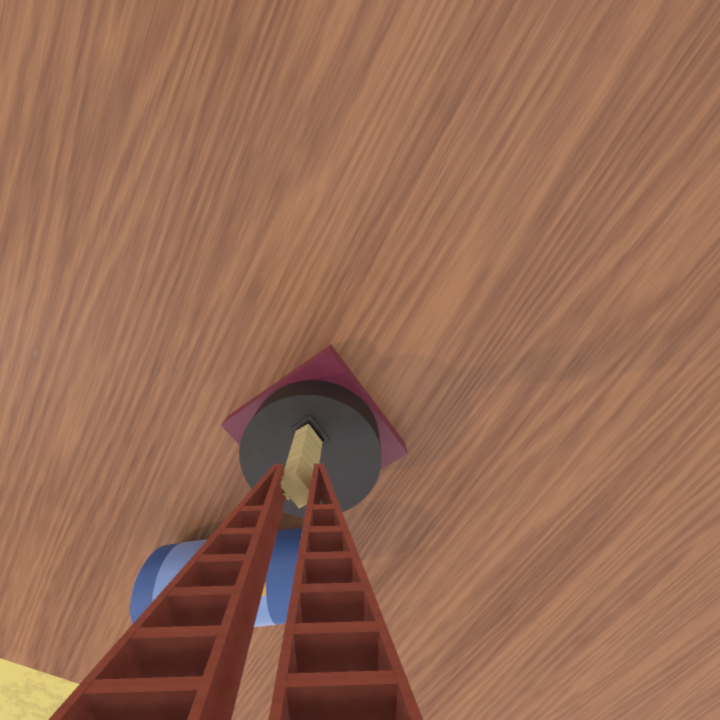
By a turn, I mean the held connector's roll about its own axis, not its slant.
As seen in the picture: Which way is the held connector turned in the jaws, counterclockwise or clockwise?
counterclockwise
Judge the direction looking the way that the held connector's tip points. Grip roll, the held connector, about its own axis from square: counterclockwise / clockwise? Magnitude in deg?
counterclockwise, 31°
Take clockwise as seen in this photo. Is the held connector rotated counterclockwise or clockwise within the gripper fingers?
counterclockwise
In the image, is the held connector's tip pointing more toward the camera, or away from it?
away
